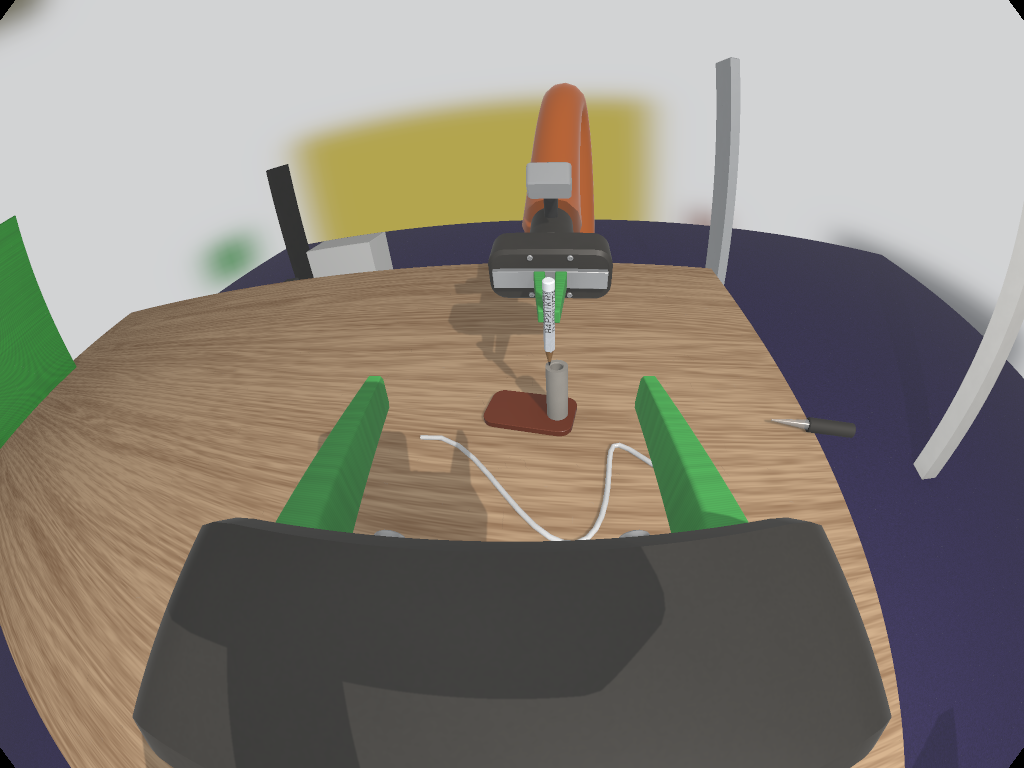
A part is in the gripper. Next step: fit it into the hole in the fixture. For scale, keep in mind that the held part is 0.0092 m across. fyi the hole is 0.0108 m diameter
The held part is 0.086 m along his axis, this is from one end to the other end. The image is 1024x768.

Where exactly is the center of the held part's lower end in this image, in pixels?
x=549, y=364

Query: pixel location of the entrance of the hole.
x=556, y=366

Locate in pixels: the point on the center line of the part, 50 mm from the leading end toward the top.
x=549, y=318

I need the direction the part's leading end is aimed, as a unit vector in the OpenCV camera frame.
[0.07, 0.67, 0.74]

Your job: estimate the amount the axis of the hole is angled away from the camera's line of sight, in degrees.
55.2°

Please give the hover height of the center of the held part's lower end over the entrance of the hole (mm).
1.4 mm

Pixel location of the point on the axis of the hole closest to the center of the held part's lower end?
x=556, y=364

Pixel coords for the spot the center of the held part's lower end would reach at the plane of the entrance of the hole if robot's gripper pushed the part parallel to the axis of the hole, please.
x=549, y=366

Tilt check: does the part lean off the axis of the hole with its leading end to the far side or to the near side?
Far side

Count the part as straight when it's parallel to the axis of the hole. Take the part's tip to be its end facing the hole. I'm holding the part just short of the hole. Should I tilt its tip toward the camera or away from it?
Toward the camera.

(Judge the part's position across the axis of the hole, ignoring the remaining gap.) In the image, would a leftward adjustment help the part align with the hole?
No

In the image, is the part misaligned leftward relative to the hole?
Yes
